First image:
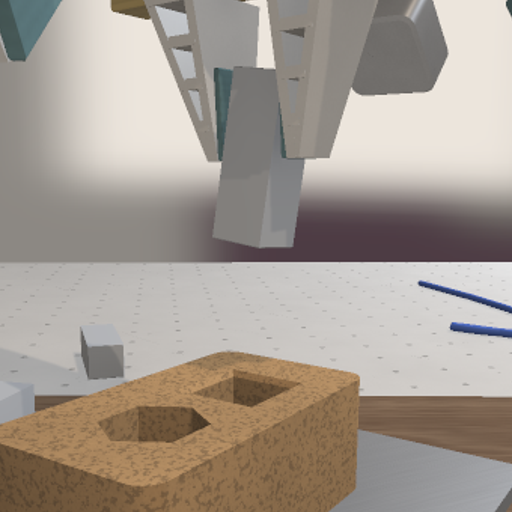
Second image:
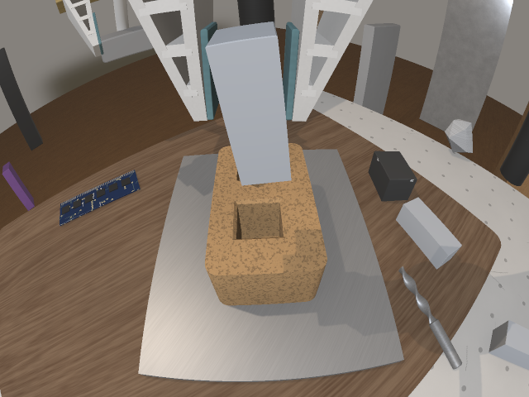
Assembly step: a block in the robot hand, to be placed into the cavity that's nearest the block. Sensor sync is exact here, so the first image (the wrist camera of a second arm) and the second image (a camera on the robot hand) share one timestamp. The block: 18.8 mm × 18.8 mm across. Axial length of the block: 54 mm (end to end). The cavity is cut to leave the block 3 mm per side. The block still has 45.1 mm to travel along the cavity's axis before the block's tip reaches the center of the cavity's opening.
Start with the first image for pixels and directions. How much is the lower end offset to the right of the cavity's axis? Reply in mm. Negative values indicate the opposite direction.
+3
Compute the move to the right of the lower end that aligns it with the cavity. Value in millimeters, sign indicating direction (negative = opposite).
-3
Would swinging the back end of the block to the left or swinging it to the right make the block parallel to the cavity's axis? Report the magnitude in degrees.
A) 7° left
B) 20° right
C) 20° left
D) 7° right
A
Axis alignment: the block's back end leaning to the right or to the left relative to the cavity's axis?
Right
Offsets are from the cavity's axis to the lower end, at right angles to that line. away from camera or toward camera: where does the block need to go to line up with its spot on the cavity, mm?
toward camera, 12 mm
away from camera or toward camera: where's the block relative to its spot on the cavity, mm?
away from camera, 12 mm
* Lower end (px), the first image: [253, 242]
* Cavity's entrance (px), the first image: [241, 386]
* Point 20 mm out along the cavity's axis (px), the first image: [241, 325]
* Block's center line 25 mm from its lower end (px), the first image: [263, 166]
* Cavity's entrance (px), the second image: [259, 217]
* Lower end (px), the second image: [265, 166]
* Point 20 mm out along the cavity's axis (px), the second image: [257, 191]
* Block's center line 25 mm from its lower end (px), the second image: [256, 113]
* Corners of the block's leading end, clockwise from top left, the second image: [243, 154], [287, 149], [291, 181], [241, 186]
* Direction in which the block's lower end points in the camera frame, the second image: [0.12, 0.63, 0.77]
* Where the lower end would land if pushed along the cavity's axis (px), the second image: [267, 234]
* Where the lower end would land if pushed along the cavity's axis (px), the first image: [251, 375]
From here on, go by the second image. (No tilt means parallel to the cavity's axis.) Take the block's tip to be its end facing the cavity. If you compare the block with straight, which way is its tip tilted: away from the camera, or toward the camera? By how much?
Away from the camera, 3 degrees
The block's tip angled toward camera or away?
away
